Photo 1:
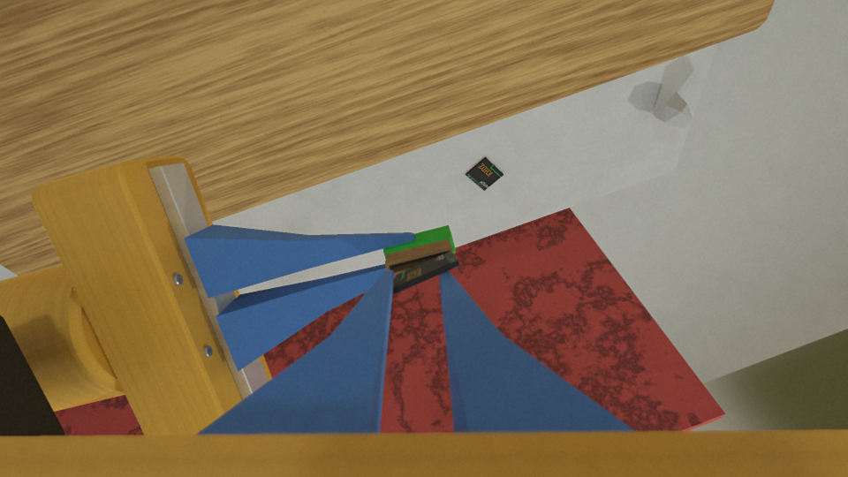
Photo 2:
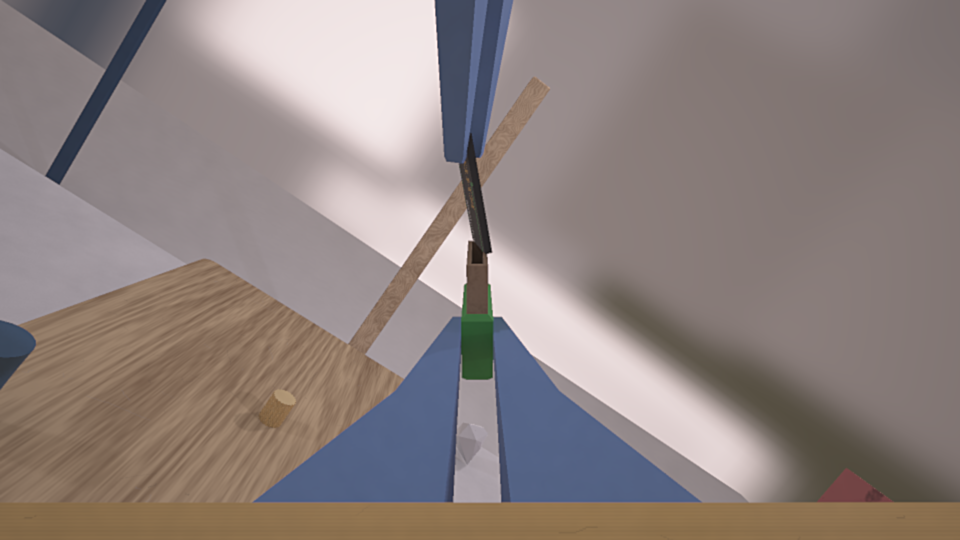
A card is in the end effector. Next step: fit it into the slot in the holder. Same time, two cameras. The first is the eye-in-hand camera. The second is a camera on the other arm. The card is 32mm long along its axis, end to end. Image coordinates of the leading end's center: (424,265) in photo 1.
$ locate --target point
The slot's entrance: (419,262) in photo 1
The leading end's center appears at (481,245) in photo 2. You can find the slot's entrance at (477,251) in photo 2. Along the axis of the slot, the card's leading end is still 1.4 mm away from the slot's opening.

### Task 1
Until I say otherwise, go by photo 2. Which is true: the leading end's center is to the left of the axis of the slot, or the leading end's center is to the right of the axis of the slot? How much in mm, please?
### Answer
1.3 mm right
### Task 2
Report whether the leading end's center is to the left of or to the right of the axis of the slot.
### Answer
right
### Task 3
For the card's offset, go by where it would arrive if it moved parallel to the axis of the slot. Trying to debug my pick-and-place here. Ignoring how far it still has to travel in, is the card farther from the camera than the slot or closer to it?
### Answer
Farther
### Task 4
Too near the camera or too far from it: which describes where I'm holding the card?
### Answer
Too far from it.
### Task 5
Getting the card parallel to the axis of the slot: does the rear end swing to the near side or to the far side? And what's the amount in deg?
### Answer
2° to the near side
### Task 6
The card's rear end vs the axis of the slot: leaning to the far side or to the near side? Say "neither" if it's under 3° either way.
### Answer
neither
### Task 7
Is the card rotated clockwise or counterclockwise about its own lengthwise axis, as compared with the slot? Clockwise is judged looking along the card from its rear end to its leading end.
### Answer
counterclockwise
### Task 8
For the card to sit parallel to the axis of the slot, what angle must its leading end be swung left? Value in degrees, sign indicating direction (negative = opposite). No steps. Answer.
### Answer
10
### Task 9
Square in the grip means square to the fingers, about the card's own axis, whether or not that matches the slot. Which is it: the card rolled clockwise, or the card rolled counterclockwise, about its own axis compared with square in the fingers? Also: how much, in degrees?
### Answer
24° counterclockwise
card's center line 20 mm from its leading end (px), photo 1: (425,272)
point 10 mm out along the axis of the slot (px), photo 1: (420,269)
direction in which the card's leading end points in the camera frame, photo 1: [0.00, -0.06, 1.00]
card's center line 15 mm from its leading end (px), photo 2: (472,195)
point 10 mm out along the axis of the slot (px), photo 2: (477,218)
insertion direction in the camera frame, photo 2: [0.00, 0.96, 0.30]
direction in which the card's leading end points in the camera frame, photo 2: [0.18, 0.95, 0.25]
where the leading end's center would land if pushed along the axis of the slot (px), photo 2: (481,250)
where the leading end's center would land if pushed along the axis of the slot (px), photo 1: (424,264)
